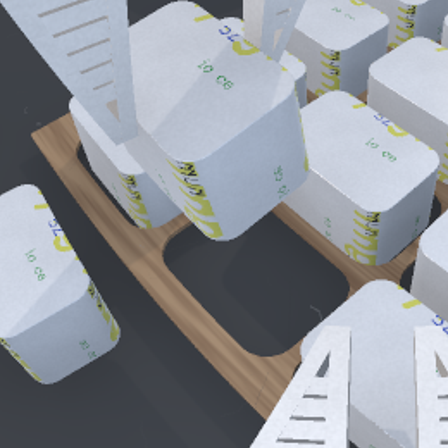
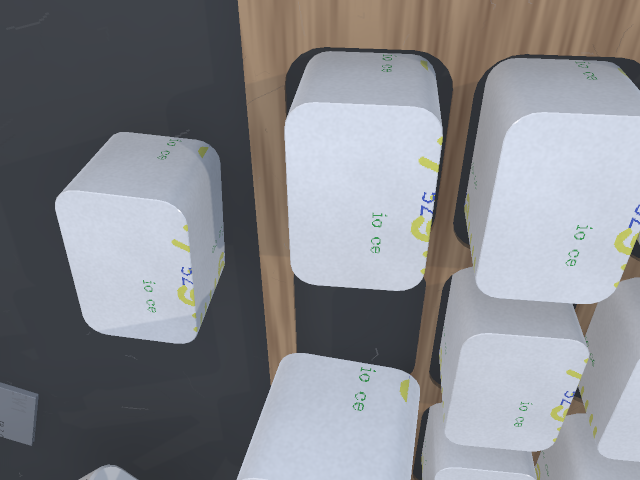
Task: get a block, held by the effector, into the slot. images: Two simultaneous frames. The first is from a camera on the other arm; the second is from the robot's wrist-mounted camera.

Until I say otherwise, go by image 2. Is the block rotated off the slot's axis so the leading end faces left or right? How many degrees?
right, 6 degrees
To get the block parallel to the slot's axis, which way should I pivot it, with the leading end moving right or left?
left
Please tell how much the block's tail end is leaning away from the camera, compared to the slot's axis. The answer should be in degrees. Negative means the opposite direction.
0
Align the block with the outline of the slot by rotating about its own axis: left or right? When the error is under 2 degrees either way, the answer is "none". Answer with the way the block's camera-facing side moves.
none
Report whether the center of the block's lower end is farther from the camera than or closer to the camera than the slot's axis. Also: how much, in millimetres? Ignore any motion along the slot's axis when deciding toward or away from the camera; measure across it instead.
closer, 8.4 mm
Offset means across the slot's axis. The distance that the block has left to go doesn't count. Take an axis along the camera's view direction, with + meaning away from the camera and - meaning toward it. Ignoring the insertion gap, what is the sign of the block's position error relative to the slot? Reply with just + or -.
-
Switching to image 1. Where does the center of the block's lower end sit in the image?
(212, 155)
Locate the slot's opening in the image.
(252, 268)
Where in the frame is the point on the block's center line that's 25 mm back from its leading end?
(185, 76)
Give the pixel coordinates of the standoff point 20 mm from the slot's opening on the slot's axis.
(243, 224)
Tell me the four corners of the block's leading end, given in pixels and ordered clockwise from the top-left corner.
(117, 140), (207, 78), (320, 170), (220, 251)
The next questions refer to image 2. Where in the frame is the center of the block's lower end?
(346, 426)
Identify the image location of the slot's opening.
(356, 327)
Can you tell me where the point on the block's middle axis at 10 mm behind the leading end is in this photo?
(337, 469)
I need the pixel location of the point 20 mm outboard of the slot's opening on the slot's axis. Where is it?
(351, 385)
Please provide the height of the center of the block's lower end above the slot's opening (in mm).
37.7 mm
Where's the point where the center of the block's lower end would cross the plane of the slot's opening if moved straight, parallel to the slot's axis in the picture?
(357, 304)
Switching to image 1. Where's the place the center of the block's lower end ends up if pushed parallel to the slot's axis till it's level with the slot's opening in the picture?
(232, 249)
